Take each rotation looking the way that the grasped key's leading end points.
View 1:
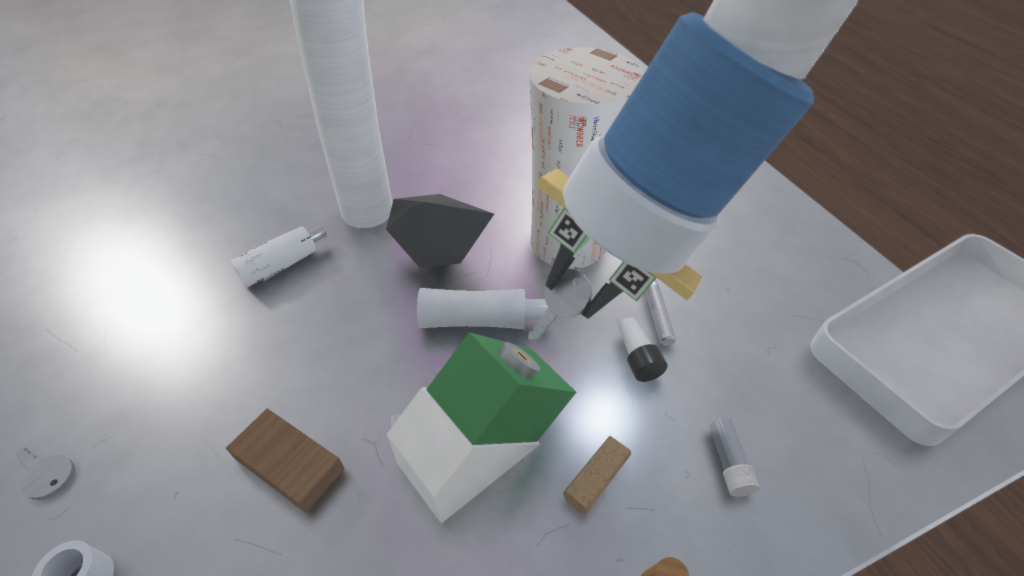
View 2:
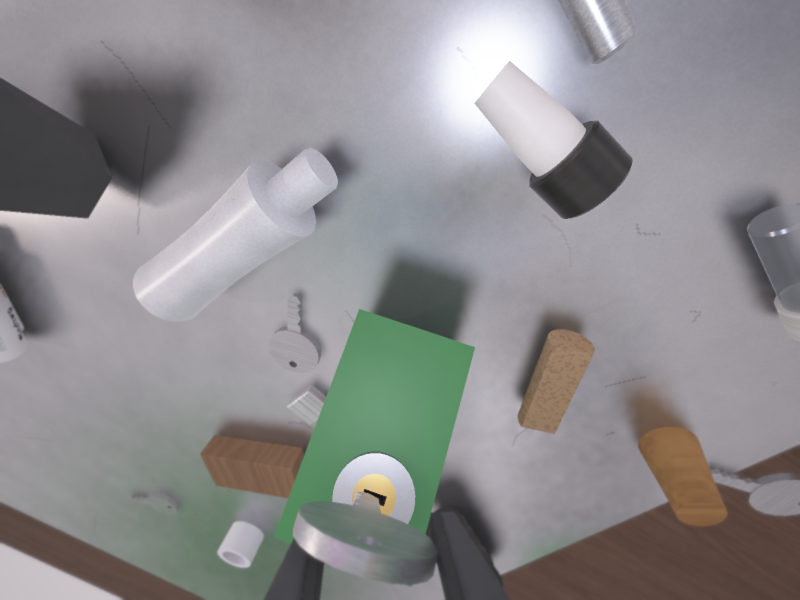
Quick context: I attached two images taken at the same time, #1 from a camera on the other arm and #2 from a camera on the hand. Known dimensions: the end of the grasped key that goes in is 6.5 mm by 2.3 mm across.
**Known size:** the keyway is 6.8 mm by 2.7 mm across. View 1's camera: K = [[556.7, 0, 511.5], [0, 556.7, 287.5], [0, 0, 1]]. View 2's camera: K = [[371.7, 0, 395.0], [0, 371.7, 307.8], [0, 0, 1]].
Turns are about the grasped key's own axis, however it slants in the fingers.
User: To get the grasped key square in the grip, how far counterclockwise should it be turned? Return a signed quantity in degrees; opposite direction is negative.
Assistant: 19.6

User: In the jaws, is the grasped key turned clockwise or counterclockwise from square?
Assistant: clockwise
